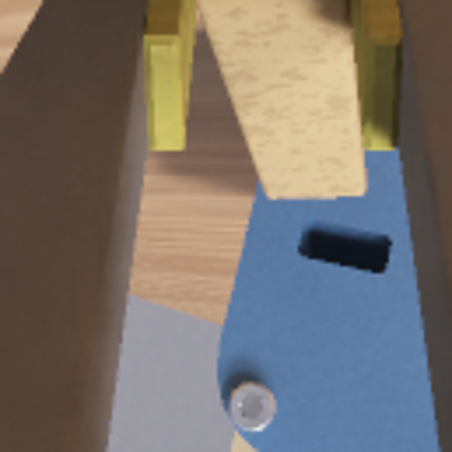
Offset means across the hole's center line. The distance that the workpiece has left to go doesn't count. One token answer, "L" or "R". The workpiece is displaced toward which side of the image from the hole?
L
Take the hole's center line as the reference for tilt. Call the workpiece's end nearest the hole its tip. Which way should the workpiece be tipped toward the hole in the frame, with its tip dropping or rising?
rising
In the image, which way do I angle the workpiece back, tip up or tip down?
Tip up
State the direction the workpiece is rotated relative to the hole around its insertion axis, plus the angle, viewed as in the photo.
counterclockwise, 14°
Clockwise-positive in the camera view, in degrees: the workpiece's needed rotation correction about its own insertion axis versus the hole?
14°
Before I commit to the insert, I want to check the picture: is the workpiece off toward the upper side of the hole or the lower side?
It's off toward the upper side in the picture.
